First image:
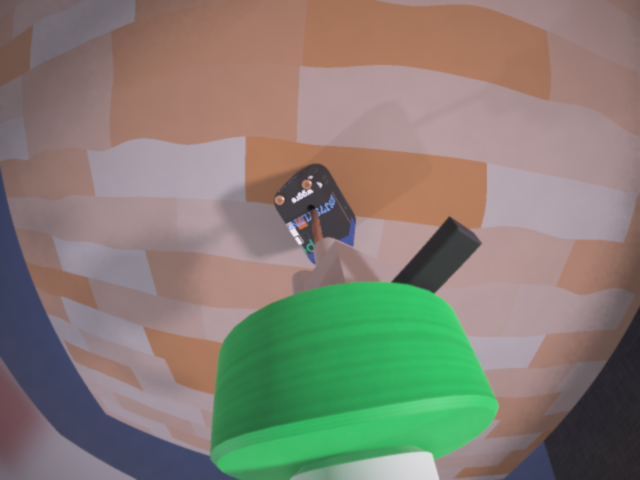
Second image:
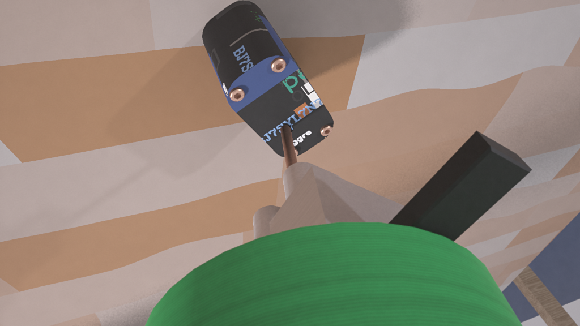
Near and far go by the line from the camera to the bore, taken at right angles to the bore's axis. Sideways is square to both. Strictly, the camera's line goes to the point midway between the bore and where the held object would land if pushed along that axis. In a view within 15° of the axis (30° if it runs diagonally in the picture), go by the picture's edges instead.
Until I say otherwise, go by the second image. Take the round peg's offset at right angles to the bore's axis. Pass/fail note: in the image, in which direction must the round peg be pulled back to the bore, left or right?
Right
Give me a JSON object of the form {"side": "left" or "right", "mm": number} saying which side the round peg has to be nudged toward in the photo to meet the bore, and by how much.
{"side": "right", "mm": 1}
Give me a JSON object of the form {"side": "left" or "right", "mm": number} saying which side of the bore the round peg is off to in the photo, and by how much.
{"side": "left", "mm": 1}
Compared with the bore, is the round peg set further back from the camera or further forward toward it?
Further forward
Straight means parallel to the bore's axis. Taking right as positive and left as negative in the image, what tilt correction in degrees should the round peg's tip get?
-9°
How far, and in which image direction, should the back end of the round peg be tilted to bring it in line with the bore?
9° to the right
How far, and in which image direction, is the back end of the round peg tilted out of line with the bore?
9° to the left
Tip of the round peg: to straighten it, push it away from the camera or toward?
Toward
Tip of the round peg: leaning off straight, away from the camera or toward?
Away
